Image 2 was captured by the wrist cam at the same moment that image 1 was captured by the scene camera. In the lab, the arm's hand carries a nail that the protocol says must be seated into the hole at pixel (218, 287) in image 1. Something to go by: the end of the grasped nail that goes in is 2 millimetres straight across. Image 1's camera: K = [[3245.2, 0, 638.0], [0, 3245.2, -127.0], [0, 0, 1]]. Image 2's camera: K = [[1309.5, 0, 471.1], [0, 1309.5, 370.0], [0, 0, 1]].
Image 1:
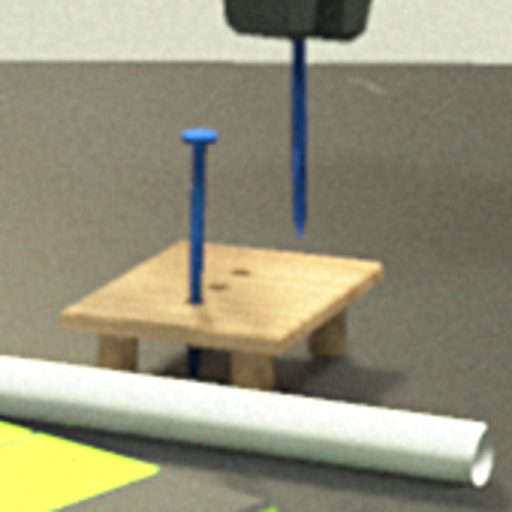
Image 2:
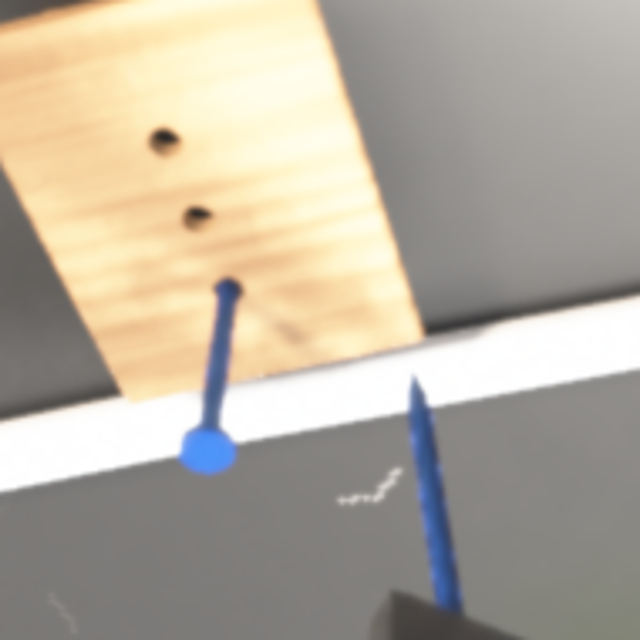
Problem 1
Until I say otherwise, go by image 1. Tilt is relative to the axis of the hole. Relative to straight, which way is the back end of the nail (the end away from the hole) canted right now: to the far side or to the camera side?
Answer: Camera side
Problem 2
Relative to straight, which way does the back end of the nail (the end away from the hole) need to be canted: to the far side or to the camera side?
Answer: Far side
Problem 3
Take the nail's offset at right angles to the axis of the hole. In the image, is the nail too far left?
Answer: No
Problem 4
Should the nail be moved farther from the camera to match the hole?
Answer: Yes
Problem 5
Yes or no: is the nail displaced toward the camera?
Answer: Yes
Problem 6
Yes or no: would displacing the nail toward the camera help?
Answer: No
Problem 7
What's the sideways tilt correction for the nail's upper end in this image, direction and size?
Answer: Right, 2°
